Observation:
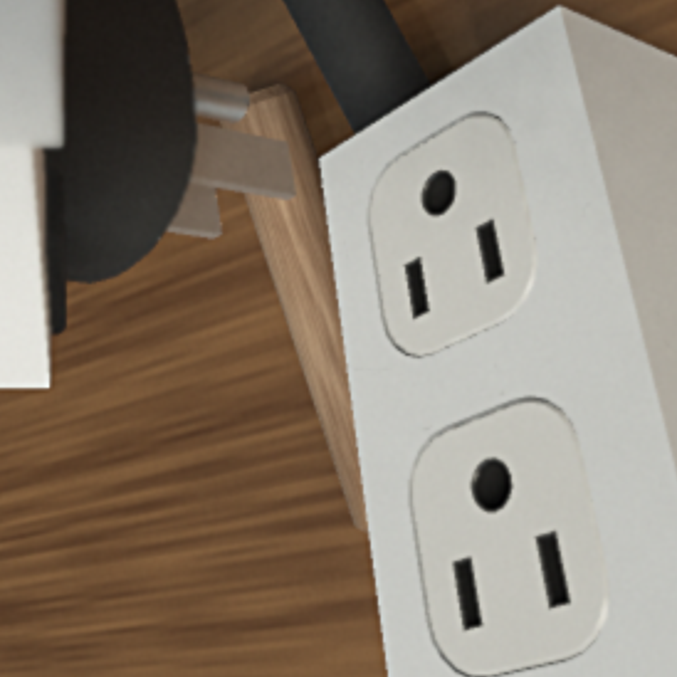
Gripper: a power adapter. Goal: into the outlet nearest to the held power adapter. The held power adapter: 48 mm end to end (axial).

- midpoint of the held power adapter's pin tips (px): [245, 150]
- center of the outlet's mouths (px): [445, 233]
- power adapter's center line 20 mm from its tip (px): [103, 121]
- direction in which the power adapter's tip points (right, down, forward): [0.82, 0.17, 0.55]
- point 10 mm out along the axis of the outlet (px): [389, 215]
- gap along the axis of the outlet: 0.037 m
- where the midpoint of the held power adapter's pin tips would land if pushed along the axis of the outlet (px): [473, 222]
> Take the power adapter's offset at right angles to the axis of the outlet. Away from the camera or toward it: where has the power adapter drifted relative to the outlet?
Toward it
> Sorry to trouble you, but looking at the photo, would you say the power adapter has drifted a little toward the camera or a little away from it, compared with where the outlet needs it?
toward
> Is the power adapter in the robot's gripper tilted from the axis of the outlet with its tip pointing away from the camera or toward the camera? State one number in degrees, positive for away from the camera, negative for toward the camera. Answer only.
4
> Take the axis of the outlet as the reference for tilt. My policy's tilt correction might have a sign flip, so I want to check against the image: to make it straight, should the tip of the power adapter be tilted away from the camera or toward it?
The tip should be tilted toward the camera.
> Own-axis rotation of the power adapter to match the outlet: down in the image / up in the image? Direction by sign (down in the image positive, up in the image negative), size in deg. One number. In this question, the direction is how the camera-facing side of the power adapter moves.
-3
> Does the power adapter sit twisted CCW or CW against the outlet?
It sits twisted 3° CW.
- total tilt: 7°
